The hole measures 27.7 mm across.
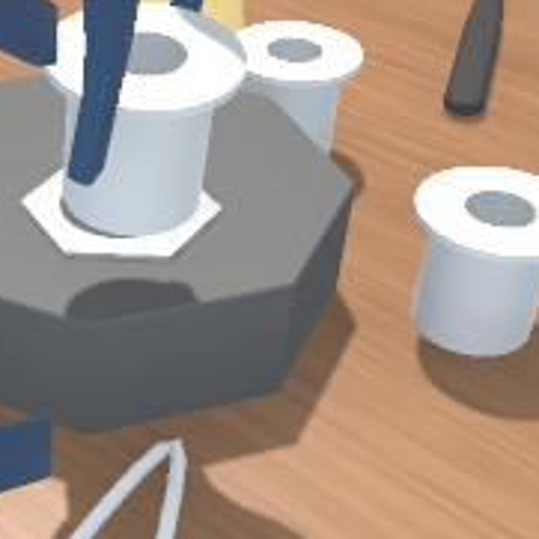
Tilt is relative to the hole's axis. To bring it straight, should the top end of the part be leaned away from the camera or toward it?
Lean it 5 degrees away from the camera.
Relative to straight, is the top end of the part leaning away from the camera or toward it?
It leans 5 degrees toward the camera.
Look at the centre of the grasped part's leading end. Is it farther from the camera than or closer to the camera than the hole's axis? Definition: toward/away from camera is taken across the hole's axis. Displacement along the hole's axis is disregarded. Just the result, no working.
Closer
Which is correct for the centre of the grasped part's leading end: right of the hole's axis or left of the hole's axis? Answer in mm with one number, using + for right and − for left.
2.1
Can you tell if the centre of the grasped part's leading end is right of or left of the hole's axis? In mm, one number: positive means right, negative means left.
2.1
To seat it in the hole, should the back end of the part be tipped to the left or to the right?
left
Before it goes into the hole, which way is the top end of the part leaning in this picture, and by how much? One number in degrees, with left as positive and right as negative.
-2°
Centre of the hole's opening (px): [120, 204]
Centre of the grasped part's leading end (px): [130, 192]
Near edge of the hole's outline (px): [118, 238]
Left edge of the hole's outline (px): [59, 202]
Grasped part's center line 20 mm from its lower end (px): [139, 107]
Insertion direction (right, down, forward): [0.03, 0.77, 0.64]
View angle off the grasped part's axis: 53°
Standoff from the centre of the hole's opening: 20.4 mm
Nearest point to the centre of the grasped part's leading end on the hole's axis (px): [123, 124]
